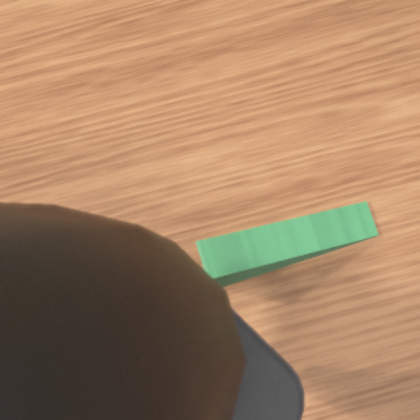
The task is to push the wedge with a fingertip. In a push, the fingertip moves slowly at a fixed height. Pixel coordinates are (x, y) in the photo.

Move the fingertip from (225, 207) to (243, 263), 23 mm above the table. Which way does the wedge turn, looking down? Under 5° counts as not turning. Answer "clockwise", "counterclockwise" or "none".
counterclockwise
